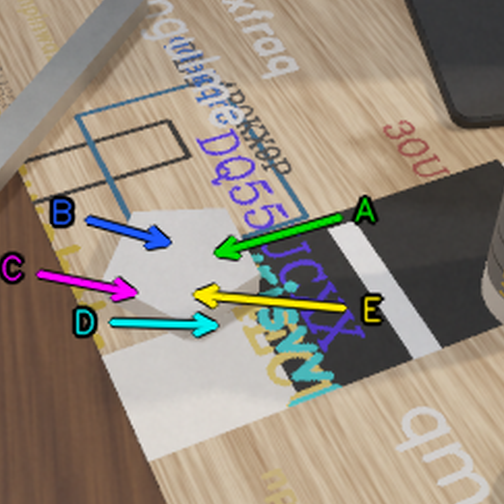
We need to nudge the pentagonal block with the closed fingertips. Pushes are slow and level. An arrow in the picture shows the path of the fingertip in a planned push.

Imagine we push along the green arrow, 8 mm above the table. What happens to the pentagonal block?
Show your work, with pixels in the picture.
The push goes from [338, 217] to [219, 252].
In the picture, it goes mostly left.
The center of mass is at [181, 266].
The push's line passes through the center of mass.
Pushing left, through the center of mass, slides it with almost no turn.
Answer: It slides along with almost no turn.
